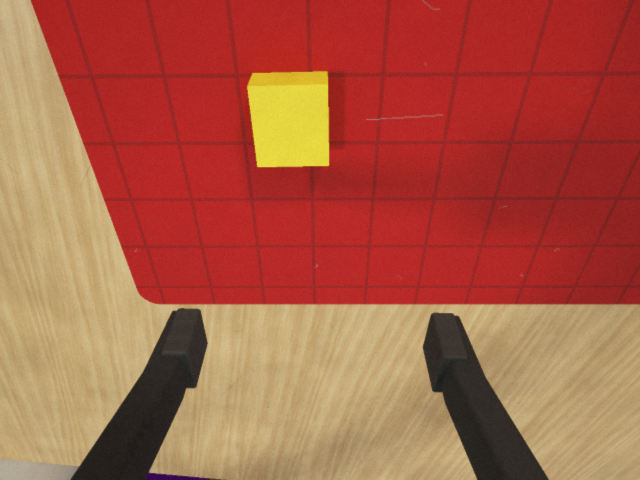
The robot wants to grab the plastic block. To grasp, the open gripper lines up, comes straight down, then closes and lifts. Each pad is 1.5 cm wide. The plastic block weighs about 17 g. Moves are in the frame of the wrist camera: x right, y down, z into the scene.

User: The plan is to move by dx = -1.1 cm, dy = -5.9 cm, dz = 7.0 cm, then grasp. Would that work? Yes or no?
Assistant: No

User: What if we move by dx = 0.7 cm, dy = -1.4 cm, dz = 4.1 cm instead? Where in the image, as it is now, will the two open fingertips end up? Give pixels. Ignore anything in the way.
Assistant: [246, 273] and [418, 276]

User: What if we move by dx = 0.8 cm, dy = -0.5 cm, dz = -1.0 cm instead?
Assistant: [222, 315] and [459, 319]
